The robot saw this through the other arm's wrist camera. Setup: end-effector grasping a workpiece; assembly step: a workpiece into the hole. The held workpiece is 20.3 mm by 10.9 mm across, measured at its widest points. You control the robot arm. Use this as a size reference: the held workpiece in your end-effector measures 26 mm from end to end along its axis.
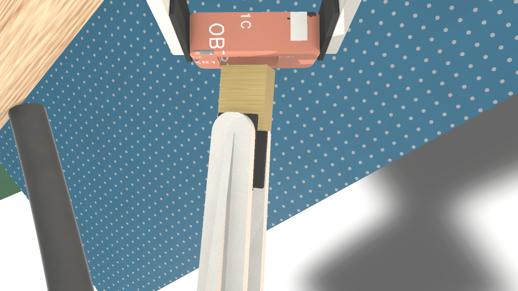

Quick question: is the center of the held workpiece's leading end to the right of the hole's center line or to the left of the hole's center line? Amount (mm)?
0 mm
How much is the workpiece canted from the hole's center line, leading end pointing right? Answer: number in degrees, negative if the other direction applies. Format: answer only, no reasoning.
5
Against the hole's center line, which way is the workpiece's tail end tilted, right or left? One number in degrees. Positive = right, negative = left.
-5
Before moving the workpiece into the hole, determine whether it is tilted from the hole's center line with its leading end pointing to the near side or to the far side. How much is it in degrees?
1° to the near side
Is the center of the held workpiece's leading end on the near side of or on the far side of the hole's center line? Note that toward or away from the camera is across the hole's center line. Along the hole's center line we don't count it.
far side
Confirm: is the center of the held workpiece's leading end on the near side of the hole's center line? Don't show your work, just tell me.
no
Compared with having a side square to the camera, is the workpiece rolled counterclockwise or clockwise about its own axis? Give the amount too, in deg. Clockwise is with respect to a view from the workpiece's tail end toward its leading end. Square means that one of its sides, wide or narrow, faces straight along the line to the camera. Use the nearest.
23° counterclockwise
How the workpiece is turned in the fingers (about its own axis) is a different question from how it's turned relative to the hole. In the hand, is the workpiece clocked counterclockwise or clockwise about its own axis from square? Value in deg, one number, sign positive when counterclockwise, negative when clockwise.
0
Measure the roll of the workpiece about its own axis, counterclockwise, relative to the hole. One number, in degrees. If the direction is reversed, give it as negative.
21
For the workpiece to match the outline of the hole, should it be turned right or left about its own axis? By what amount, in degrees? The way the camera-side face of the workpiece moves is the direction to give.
21° right
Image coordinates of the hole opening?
(248,61)
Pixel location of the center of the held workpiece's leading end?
(248,67)
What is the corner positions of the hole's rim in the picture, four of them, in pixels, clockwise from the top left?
(216,56), (278,56), (276,65), (220,66)
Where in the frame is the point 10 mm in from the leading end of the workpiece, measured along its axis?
(246,91)
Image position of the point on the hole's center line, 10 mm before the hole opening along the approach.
(248,85)
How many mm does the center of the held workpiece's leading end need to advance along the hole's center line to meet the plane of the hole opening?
2 mm
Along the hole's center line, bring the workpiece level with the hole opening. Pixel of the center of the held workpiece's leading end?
(248,63)
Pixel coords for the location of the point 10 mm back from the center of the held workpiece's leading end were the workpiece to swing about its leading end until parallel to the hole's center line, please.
(248,91)
